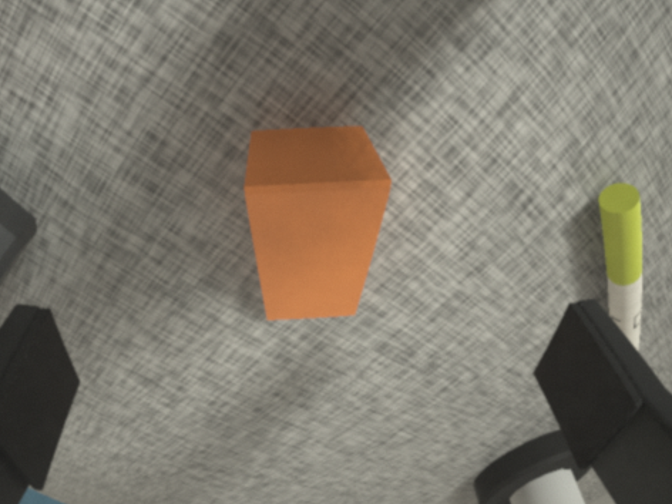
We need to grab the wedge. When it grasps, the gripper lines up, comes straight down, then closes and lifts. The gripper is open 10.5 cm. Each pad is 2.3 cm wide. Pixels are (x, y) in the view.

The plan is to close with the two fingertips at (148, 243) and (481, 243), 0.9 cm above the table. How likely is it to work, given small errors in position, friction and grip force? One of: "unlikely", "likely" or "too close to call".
likely
